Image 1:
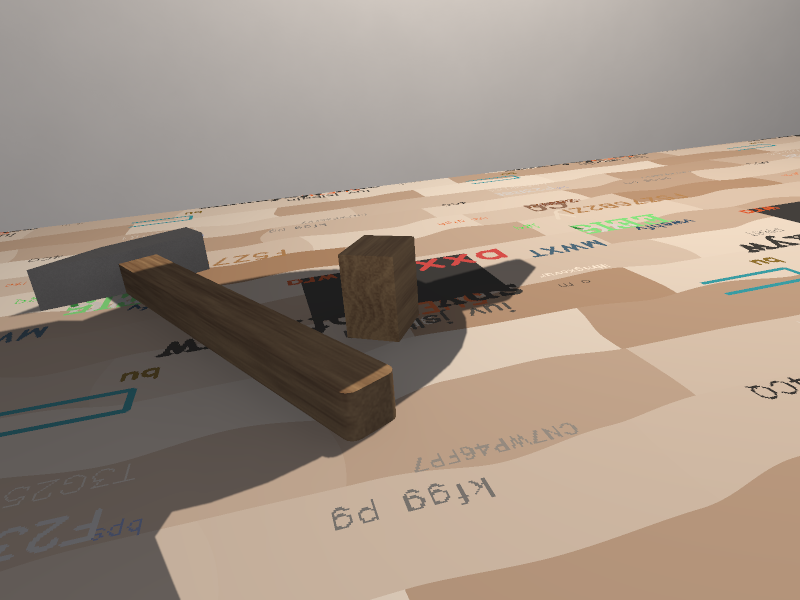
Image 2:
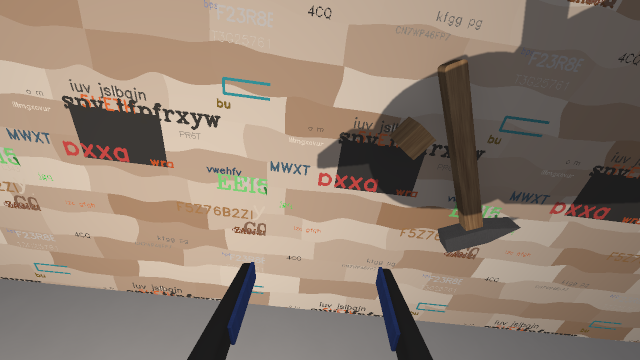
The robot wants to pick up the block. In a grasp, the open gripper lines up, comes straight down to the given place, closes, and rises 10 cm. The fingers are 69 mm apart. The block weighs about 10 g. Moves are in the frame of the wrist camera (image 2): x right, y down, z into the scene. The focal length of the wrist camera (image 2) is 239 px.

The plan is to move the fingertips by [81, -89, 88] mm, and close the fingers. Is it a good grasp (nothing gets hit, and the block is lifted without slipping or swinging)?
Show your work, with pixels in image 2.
Open fingertips: [367, 138] and [441, 141]
Their height above the table: 17 mm
Way in: clear.
The fingers overlap it by 16 mm from their tips.
Width at the pads: 28 mm
Once gripped, the pads press on it head-on.
Weight: about 10 g
Center of mass: [411, 137], 3 mm horizontally from the middle of where it's gripped
The pads can hold that.
Answer: Yes
